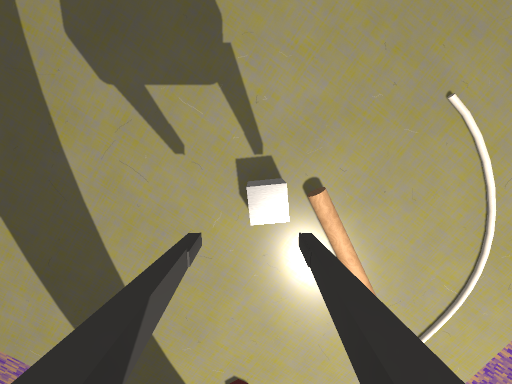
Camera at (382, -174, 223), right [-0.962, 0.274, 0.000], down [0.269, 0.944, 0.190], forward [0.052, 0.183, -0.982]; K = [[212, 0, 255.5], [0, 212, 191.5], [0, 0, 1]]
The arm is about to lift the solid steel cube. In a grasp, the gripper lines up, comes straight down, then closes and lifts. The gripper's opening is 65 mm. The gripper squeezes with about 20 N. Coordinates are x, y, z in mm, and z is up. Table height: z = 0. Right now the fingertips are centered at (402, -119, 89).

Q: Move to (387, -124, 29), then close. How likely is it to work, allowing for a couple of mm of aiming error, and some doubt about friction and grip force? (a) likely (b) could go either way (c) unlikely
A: a

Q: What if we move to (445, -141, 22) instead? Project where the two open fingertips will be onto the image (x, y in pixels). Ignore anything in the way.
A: (170, 202) and (236, 202)

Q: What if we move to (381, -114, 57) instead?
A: (237, 221) and (317, 222)
